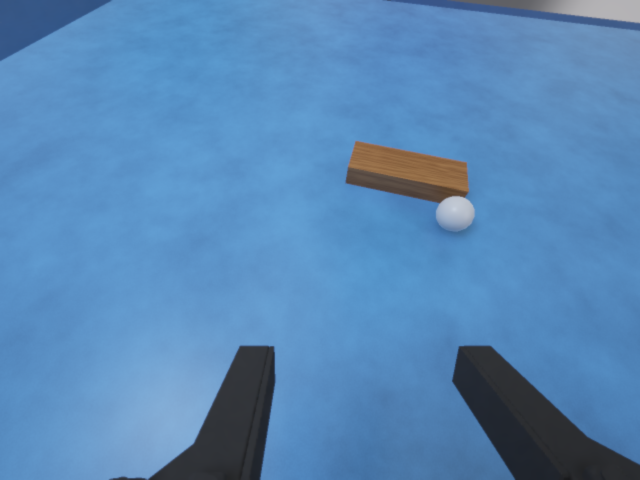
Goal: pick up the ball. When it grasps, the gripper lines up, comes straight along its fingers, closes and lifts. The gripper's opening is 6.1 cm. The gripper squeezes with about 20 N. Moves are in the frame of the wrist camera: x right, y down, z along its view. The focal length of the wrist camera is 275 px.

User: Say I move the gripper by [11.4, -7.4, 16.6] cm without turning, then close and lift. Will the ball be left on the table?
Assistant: No
